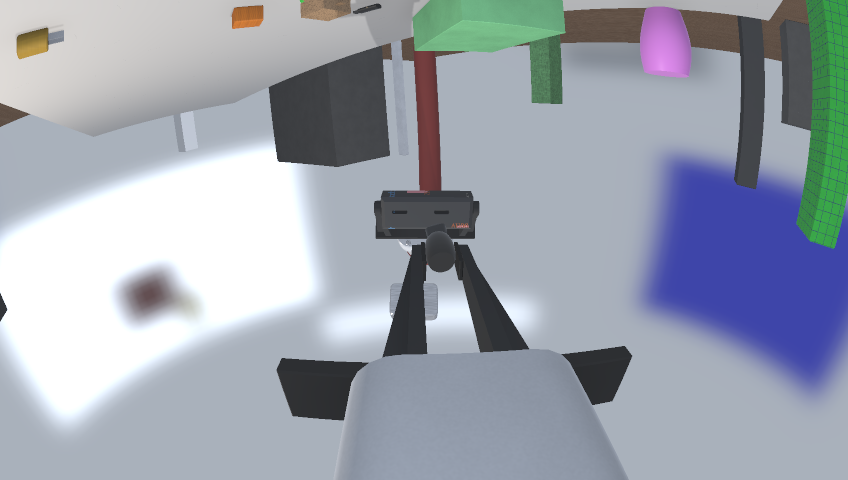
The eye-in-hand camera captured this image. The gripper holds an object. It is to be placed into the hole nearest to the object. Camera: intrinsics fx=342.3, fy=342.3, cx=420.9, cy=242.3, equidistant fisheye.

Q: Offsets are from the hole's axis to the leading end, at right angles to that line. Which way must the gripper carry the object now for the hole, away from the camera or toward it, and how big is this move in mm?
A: Away from the camera, 1 mm.

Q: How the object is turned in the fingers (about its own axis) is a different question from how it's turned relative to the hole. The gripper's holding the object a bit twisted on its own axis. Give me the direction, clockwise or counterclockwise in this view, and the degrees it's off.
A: Counterclockwise, 16°

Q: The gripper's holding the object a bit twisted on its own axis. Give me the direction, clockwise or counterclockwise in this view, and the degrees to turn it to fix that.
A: Clockwise, 16°

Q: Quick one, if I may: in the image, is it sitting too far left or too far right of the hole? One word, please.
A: left

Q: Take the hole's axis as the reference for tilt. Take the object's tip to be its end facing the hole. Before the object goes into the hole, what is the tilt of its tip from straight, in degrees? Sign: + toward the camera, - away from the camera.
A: -6°

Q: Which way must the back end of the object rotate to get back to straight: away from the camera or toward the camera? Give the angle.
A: Away from the camera, 6°

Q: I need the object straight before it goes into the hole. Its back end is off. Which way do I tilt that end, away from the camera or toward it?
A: Away from the camera.

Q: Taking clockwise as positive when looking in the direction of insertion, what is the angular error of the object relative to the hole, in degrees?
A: -16°

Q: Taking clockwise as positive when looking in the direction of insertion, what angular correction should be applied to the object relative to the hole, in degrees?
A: 16°

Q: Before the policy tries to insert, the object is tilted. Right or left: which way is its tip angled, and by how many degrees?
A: Left, 2 degrees
